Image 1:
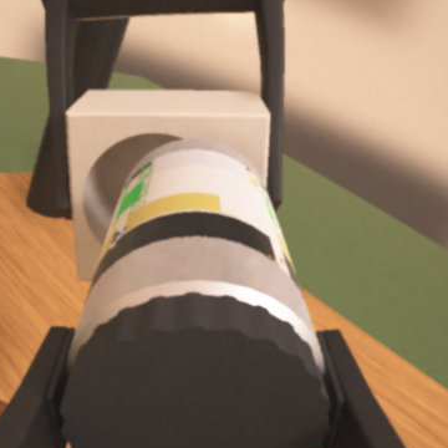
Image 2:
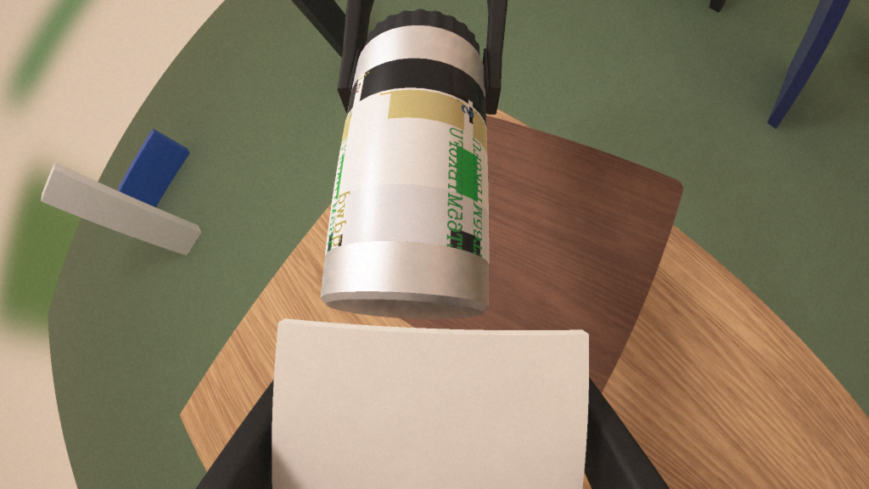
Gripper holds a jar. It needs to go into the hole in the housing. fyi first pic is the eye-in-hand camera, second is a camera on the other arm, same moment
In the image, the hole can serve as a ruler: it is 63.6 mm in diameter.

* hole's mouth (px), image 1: (155, 204)
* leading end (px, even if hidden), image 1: (194, 208)
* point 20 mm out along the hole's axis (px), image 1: (151, 223)
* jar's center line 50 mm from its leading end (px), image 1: (194, 266)
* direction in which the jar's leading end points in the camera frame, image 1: [0.00, -0.36, 0.93]
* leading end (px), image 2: (404, 311)
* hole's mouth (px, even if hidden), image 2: (449, 336)
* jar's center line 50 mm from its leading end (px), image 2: (411, 186)
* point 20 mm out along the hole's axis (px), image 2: (451, 282)
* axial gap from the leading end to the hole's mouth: 8.5 mm
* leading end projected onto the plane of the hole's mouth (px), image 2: (403, 334)
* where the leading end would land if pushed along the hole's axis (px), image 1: (194, 201)
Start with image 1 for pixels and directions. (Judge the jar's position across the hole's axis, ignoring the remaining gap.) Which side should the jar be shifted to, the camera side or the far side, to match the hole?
The far side, 3.2 mm.
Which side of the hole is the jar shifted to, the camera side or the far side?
The camera side, 3.2 mm.
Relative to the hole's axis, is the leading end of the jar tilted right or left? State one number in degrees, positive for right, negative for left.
0
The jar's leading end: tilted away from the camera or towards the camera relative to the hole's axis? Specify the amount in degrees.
0°
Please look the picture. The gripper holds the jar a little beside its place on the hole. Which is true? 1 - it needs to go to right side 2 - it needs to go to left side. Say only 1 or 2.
2
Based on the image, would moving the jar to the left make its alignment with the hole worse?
No
